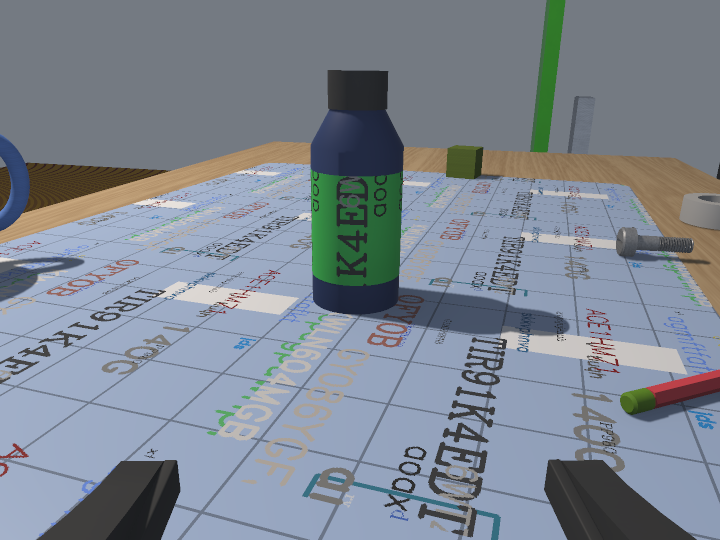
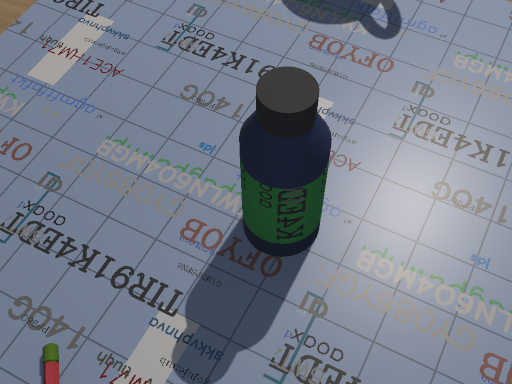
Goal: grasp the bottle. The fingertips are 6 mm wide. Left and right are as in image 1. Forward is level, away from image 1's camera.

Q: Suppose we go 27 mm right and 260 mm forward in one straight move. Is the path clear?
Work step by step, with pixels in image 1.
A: Path of the gripper's tip: (363, 473) to (405, 185)
Height above the table: 48 mm to 48 mm
After 181 mm, a finger hits the bottle at (334, 222).
Answer: No.
